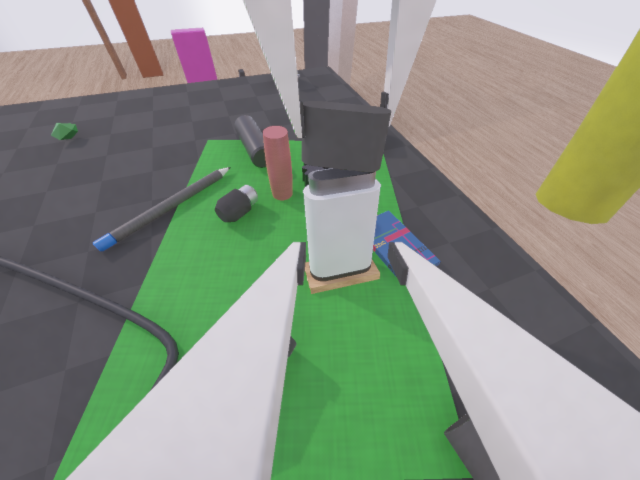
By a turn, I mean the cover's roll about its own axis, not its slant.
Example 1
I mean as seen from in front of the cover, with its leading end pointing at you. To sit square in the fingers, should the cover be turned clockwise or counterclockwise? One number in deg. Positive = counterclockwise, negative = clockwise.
-23
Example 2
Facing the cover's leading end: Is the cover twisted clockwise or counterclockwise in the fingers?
Counterclockwise
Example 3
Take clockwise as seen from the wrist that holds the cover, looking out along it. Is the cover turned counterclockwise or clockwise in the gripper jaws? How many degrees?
Clockwise, 23 deg
